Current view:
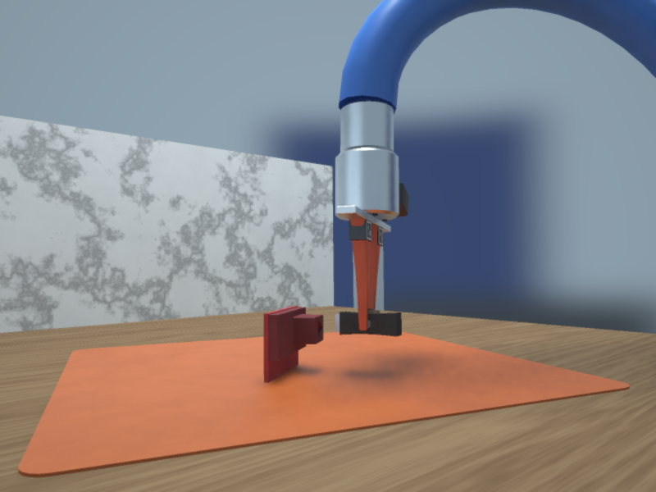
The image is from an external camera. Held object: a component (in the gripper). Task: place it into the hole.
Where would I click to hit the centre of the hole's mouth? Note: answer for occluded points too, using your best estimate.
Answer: (319, 329)
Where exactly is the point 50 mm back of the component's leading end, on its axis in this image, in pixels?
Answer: (393, 324)
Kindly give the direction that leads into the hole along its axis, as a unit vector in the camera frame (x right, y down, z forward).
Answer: [-0.97, 0.02, 0.26]
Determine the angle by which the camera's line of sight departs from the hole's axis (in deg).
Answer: 74.1°
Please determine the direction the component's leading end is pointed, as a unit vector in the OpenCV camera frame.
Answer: [-0.94, 0.03, 0.34]
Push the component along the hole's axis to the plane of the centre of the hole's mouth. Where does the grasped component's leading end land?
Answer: (319, 322)
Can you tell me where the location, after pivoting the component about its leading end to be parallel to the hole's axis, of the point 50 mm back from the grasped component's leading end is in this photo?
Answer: (394, 323)
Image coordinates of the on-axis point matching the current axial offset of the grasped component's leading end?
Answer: (336, 329)
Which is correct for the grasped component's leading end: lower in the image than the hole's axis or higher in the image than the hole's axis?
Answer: Higher
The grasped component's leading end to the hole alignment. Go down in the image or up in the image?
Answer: Down
